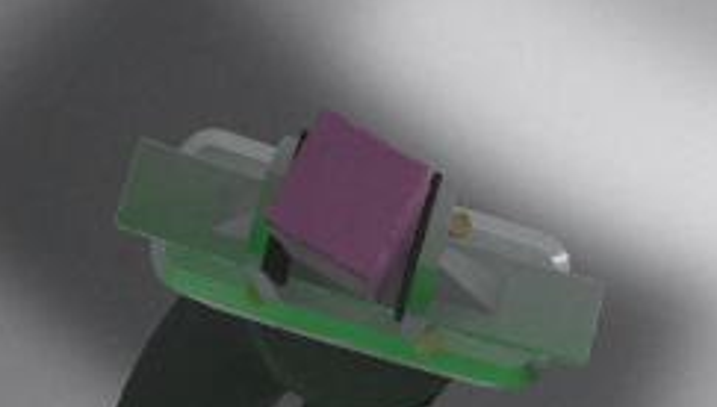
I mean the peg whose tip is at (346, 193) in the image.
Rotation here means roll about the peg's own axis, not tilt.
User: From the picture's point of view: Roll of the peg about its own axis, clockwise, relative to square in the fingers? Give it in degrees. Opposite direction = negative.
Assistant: 12.0
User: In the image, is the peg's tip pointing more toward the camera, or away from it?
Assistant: Toward
